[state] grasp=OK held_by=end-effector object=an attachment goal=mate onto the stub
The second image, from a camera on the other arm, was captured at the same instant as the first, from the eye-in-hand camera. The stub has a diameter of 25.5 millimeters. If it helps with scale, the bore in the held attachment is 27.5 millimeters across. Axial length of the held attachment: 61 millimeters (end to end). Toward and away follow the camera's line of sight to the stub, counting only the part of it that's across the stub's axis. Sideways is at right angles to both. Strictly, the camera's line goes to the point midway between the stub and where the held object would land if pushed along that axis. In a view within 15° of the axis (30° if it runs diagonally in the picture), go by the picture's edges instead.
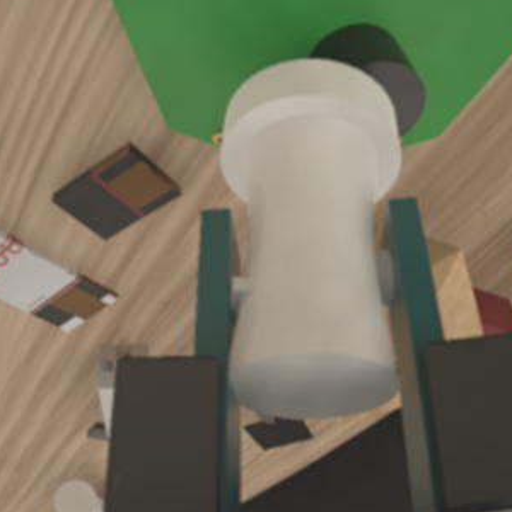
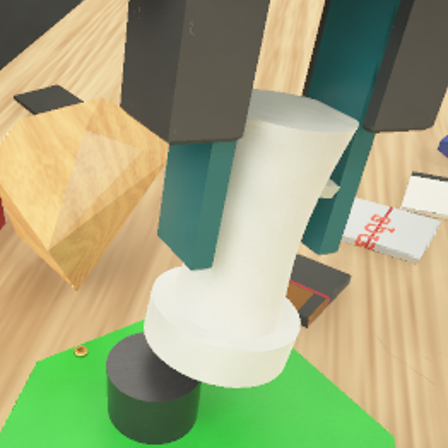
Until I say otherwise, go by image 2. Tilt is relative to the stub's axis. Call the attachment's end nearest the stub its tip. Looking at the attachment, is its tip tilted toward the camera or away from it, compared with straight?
toward
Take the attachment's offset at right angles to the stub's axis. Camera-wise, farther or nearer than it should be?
Farther
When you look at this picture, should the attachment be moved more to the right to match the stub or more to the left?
left
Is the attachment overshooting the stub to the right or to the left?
right
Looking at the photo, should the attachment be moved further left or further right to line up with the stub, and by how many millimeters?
Further left, 14.8 mm
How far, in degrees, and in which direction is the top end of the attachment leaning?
9° to the right
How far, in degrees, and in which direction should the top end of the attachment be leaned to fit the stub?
9° to the left
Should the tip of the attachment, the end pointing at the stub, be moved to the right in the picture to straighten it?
Yes
